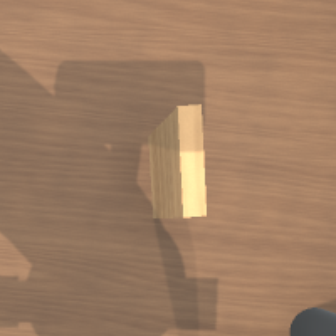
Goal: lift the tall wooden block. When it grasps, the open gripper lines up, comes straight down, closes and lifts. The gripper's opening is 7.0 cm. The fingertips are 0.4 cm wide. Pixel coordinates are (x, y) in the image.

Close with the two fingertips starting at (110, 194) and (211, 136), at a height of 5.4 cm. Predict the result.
It's held firmly, and lifts cleanly.
